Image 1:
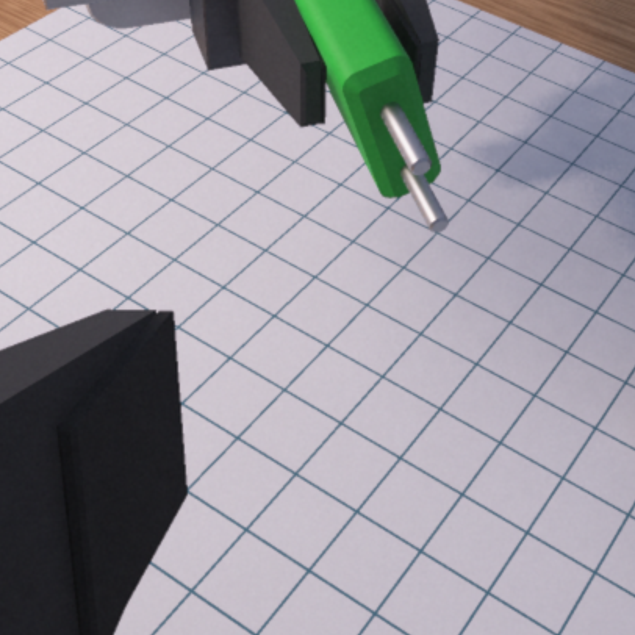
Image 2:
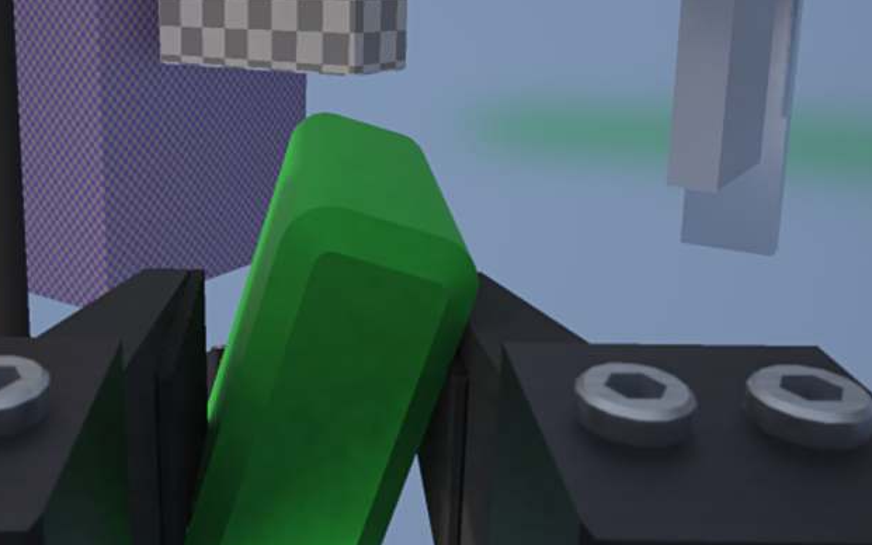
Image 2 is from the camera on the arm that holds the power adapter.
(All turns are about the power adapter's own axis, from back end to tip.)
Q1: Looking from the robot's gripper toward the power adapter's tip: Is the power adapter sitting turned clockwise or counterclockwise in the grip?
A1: Clockwise
